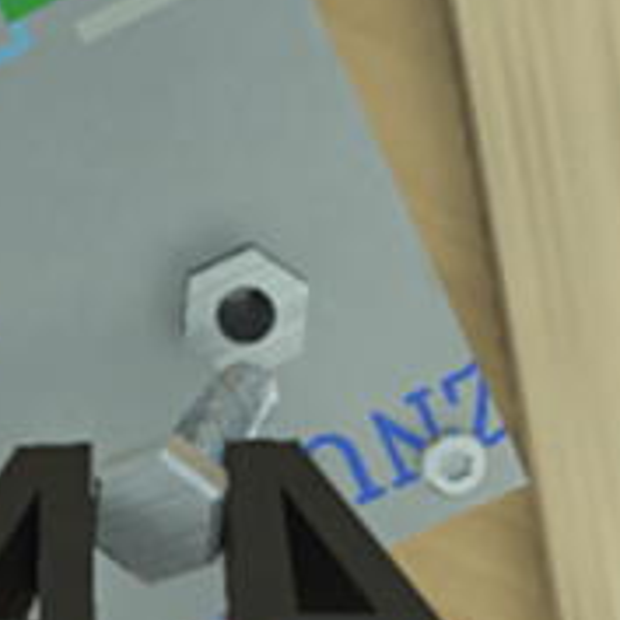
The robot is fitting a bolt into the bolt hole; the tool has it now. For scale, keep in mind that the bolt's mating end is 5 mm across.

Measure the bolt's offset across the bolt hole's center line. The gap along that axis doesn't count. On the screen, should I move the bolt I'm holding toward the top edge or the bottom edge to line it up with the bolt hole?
bottom

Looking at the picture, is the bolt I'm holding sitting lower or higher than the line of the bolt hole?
higher

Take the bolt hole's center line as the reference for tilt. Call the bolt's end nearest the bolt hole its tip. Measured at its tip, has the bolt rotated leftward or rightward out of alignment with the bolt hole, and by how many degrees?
Rightward, 14°

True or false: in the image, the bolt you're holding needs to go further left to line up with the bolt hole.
False
